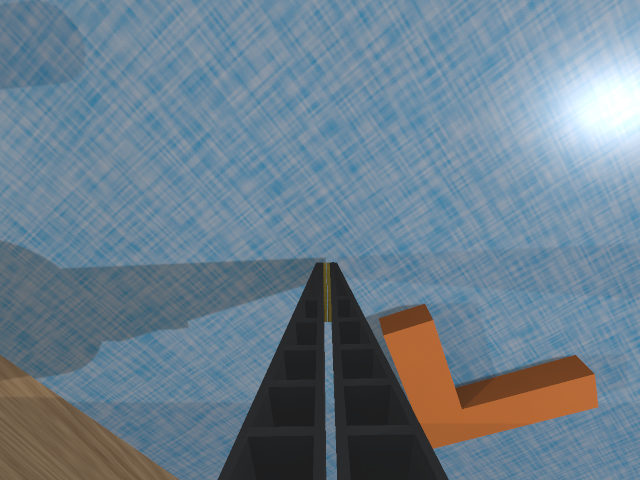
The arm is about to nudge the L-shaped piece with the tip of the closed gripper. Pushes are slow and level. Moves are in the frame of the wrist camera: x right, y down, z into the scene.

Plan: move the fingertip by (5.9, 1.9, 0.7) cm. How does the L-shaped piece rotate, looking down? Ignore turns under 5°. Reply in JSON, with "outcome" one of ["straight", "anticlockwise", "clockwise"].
{"outcome": "clockwise"}

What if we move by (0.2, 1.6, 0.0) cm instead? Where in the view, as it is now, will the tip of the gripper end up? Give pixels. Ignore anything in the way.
(332, 311)

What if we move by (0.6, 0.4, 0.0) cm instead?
(342, 283)
